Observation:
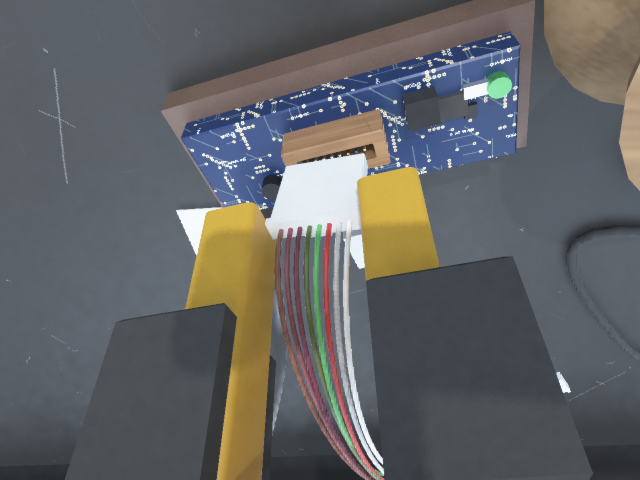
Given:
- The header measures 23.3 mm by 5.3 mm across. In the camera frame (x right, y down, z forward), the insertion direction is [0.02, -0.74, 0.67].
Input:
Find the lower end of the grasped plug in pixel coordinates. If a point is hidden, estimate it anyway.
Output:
x=326, y=166

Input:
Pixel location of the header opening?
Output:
x=336, y=159

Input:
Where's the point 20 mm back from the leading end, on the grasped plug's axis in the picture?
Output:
x=317, y=213

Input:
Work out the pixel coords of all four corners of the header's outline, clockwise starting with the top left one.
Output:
x=295, y=162, x=373, y=143, x=376, y=157, x=301, y=175

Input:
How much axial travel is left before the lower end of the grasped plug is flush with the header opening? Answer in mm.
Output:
6.0 mm

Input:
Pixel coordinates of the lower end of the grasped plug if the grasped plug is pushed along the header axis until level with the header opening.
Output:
x=326, y=153

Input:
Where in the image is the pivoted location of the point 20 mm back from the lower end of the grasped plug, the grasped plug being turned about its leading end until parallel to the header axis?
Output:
x=326, y=216

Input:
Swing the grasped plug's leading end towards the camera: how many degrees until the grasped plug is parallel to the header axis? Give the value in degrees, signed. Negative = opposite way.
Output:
2

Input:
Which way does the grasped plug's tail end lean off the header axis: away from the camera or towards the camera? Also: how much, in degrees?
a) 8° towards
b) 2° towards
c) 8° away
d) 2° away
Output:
b

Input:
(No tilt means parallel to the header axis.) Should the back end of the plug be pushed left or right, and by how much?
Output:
Right, 7°

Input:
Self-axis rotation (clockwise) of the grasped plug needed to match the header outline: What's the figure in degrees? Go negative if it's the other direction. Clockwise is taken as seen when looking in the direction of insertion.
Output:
-1

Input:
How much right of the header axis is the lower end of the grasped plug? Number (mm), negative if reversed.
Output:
-2.8

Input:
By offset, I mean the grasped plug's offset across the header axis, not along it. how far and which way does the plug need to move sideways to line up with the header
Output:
2.8 mm right

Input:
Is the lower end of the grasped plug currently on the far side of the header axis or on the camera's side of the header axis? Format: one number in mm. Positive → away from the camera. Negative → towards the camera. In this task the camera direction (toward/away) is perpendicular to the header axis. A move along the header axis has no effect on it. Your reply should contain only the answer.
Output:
-2.3

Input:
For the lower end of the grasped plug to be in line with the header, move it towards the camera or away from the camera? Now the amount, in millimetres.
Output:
Away, 2.3 mm
